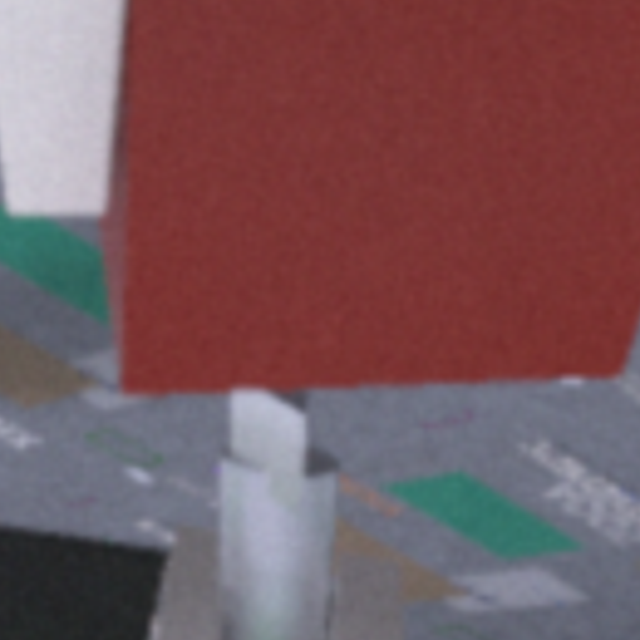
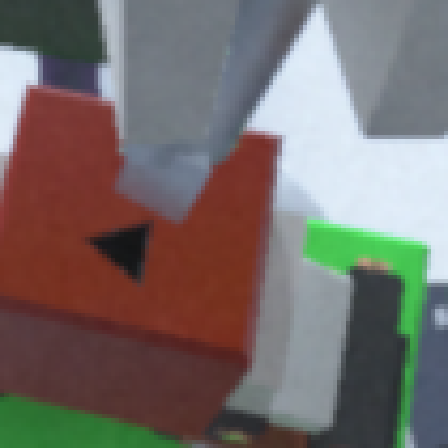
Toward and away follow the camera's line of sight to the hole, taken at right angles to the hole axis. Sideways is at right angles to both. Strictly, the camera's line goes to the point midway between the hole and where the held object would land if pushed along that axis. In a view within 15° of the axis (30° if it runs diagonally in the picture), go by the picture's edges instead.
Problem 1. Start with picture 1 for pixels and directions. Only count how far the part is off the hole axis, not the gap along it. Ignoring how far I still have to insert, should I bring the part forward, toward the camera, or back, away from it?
I should bring it forward.
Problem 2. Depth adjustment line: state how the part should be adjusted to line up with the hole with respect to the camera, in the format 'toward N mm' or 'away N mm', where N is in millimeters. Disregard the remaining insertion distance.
toward 1.9 mm
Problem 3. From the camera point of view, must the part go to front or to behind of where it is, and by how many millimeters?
To front, 1.9 mm
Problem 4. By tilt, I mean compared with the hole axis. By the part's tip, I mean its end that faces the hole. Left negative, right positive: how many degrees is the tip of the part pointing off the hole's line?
-3°
